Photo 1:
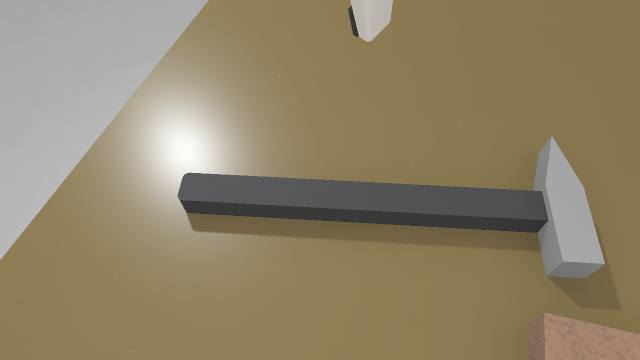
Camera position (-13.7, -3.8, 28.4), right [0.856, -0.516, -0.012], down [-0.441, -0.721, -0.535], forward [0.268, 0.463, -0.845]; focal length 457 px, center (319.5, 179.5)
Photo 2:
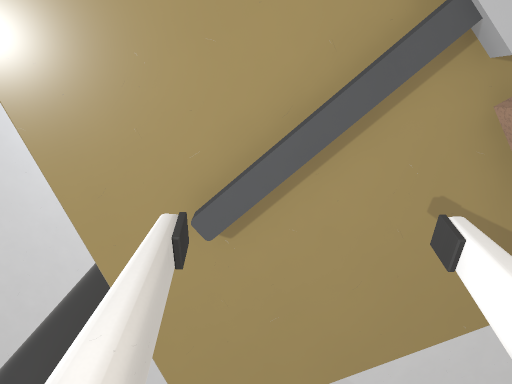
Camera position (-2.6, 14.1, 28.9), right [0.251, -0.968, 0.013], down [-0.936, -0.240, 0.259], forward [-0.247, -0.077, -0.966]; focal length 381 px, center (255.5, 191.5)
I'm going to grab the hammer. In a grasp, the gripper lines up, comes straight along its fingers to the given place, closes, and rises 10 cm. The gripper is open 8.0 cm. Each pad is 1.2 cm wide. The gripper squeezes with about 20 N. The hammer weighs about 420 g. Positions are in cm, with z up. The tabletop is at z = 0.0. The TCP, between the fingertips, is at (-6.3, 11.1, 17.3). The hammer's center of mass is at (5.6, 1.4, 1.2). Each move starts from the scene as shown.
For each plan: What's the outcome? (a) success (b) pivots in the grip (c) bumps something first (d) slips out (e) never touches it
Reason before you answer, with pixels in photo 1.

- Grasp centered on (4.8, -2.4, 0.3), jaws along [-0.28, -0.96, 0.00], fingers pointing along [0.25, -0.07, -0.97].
Open fingertips: (529, 217) and (595, 332)
Their height above the table: 0.3 cm
Way in: a finger hits the box at (597, 331).
Answer: c

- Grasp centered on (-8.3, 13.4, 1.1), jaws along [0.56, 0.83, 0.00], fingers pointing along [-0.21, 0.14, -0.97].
Open fingertips: (257, 227) and (270, 132)
Their height above the table: 1.1 cm
Way in: clear.
The fingers overlap it by 1.0 cm from their tips.
Width at the pads: 2.2 cm
Once gripped, the pads press on it about 5° from head-on.
Weight: about 420 g
Center of mass: (531, 213)
That's more twist than the pads can resist.
Answer: b

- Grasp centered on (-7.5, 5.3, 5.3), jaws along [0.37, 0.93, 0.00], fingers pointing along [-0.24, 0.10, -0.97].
Open fingertips: (324, 174) and (349, 305)
Their height above the table: 5.3 cm
Way in: clear.
Between the pads: nothing. They close 3.5 cm short of it.
Answer: e
